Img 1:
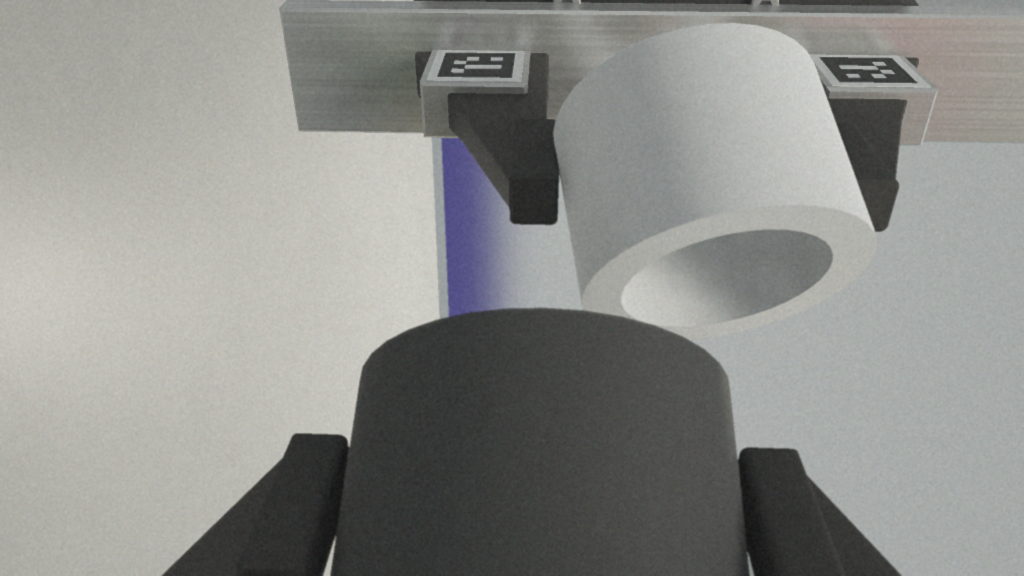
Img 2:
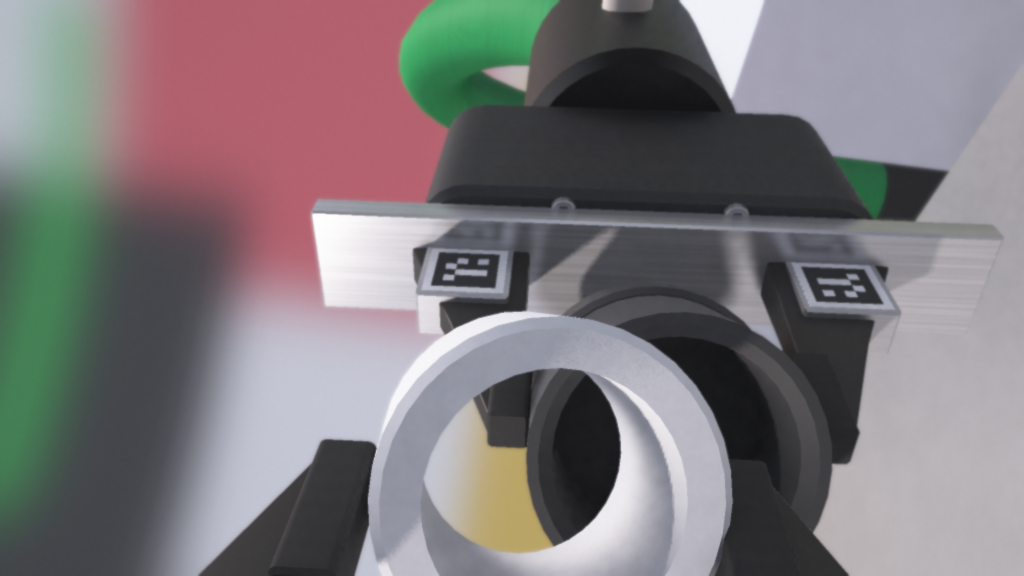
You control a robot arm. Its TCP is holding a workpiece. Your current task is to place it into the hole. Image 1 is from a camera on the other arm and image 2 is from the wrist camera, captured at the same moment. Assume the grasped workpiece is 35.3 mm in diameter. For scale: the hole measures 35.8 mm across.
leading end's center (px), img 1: x=725, y=283
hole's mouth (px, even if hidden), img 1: x=542, y=398
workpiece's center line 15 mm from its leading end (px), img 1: x=698, y=180
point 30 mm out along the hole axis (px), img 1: x=547, y=197
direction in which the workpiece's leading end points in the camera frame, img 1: [0.12, 0.89, -0.44]
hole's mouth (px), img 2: x=677, y=463
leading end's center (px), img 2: x=522, y=451
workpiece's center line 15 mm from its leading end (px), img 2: x=539, y=477
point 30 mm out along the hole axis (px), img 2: x=722, y=544
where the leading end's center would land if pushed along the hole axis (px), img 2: x=525, y=424
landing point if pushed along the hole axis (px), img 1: x=736, y=388

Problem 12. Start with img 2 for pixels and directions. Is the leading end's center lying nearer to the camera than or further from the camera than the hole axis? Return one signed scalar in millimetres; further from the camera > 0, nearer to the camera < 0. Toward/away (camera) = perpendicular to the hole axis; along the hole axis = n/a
-10.2

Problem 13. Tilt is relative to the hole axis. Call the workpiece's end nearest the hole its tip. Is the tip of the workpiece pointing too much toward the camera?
No

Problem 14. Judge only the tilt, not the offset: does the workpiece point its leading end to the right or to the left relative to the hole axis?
left

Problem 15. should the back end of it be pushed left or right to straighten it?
left
